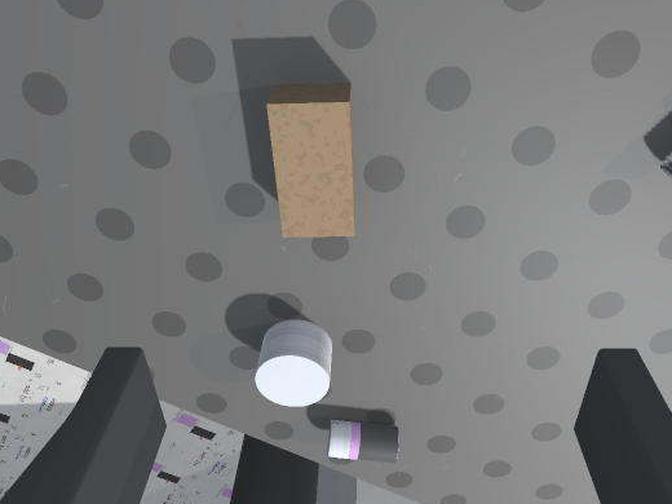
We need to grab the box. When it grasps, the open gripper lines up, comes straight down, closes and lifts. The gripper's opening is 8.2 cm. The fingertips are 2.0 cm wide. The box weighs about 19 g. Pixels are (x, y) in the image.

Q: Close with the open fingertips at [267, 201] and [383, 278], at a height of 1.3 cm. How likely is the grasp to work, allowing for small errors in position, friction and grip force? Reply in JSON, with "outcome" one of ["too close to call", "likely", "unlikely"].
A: {"outcome": "unlikely"}
